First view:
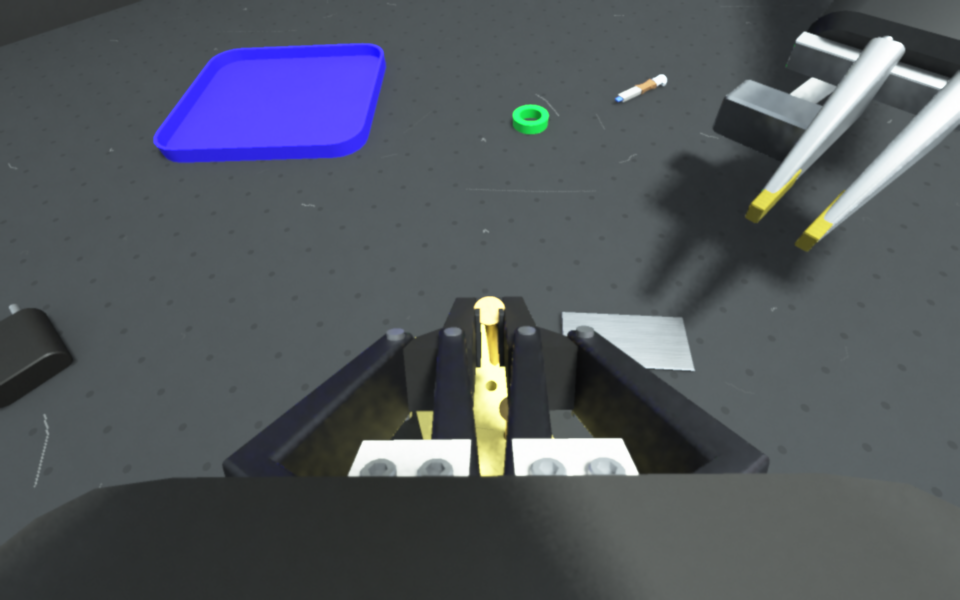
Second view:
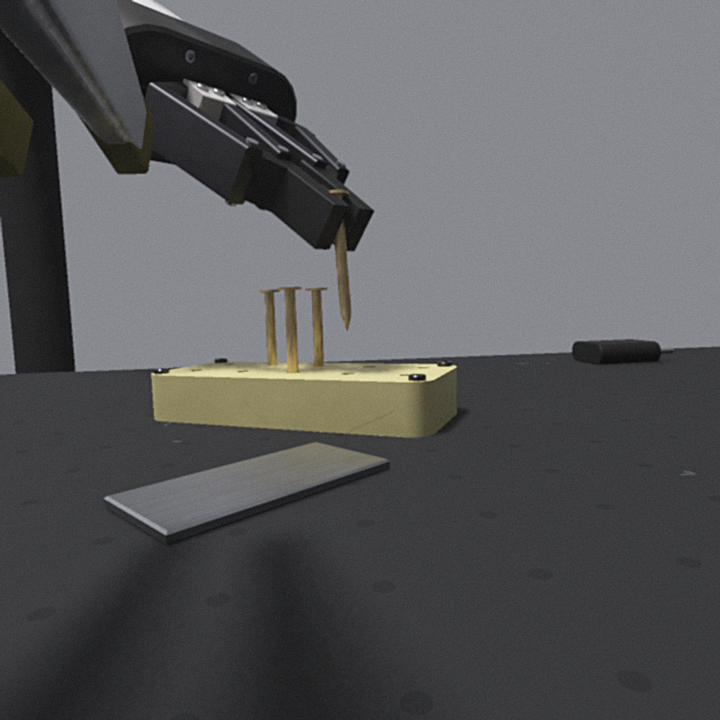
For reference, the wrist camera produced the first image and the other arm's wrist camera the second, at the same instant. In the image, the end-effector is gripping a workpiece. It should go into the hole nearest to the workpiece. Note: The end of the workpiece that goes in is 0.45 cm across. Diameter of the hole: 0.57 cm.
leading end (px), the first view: (495, 365)
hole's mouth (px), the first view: (491, 385)
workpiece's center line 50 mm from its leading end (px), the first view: (489, 314)
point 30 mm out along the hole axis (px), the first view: (490, 357)
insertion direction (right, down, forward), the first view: [0.04, 0.56, 0.83]
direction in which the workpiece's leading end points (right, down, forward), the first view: [0.07, 0.48, 0.88]
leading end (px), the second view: (347, 330)
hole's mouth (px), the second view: (347, 373)
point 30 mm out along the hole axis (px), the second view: (345, 297)
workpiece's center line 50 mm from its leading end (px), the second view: (336, 201)
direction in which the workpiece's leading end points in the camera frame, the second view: [0.08, 1.00, 0.01]
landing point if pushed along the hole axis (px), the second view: (348, 374)
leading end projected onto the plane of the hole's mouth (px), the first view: (495, 381)
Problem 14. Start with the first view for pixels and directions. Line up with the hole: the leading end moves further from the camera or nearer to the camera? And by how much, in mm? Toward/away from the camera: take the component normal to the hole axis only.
nearer, 2.3 mm
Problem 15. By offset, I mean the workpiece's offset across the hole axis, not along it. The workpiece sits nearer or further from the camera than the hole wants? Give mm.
Further, 2.3 mm.
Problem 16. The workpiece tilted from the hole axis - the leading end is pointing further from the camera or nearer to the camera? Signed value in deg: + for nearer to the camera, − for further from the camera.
-6
